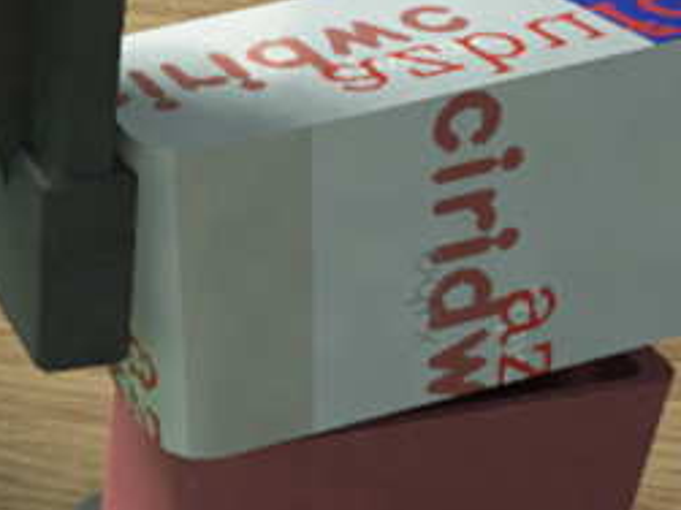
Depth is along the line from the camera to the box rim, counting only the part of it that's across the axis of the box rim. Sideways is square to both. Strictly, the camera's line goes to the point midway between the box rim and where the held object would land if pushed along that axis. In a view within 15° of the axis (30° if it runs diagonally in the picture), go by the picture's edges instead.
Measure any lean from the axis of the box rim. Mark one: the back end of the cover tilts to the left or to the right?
left
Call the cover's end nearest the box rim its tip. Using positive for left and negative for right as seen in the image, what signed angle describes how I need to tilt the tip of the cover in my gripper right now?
8°
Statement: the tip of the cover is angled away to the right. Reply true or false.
true
